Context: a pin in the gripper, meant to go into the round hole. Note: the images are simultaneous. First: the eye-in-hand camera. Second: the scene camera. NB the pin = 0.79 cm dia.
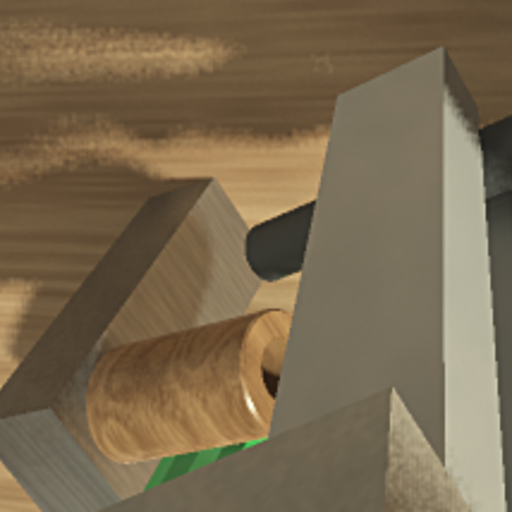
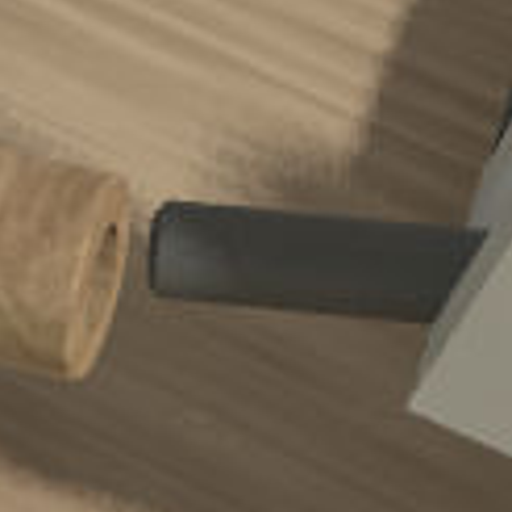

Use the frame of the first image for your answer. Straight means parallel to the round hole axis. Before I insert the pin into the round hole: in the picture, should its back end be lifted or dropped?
Dropped

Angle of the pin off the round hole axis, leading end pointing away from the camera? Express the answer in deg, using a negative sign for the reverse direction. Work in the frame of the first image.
6

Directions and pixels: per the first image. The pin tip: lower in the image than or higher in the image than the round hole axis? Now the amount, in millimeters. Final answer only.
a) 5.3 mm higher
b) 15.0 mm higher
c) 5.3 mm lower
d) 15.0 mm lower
b

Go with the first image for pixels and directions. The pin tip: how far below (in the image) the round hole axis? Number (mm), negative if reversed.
-15.0
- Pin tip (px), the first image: [262, 254]
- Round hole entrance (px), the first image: [281, 369]
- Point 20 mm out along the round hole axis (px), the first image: [407, 341]
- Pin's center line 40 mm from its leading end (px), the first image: [495, 158]
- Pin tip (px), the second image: [153, 247]
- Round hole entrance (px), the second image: [102, 278]
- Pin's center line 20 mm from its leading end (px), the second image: [402, 272]
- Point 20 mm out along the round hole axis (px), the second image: [361, 337]
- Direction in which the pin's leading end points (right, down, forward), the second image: [-0.98, -0.11, 0.14]
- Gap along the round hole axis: 0.6 mm
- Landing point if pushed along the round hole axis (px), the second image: [146, 246]
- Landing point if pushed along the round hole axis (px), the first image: [259, 255]
